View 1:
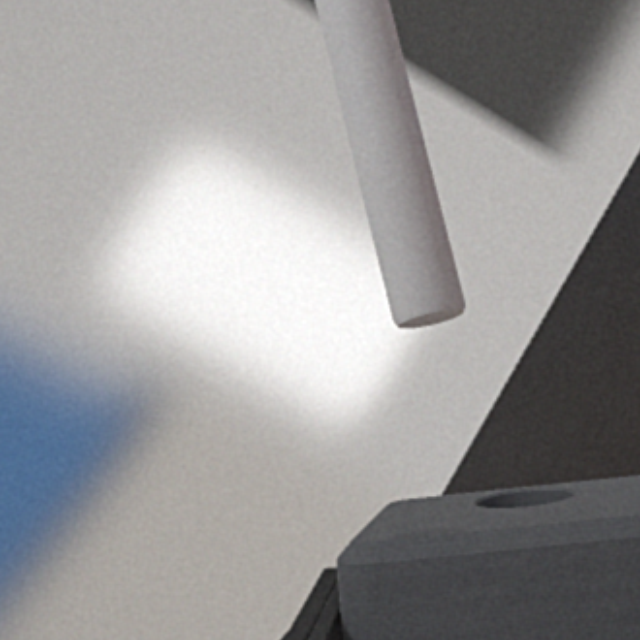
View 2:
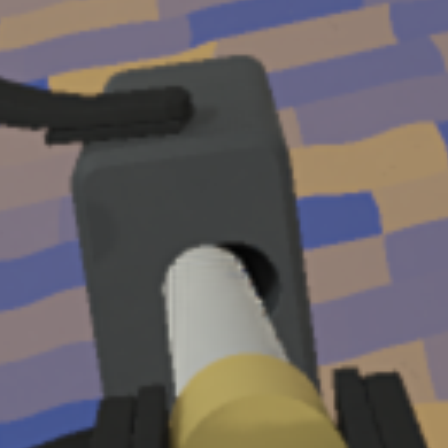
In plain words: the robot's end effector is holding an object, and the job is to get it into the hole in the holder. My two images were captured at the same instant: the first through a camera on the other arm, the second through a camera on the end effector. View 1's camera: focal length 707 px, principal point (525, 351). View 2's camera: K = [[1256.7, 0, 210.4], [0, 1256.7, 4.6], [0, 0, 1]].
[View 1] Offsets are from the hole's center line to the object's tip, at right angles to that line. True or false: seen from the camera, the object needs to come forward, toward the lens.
False
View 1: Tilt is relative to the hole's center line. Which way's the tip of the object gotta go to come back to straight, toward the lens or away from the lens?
Away
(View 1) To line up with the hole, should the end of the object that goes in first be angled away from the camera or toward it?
away
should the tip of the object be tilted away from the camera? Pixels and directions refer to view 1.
yes
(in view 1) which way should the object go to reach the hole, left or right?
right
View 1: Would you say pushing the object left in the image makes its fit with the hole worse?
Yes
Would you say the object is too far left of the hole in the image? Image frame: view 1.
Yes
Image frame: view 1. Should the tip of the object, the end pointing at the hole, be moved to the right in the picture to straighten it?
No
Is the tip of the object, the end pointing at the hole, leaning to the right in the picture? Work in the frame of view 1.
Yes
